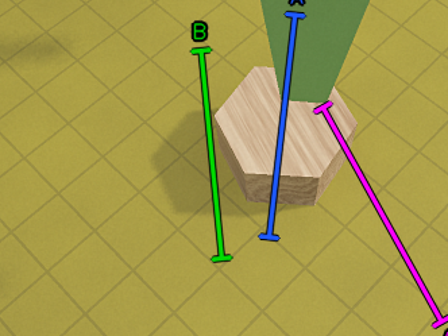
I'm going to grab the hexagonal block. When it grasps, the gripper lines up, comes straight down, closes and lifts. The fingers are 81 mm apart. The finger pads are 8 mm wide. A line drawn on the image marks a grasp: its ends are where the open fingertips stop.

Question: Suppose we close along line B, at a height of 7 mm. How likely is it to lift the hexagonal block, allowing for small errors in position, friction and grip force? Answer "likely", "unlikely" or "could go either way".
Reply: unlikely
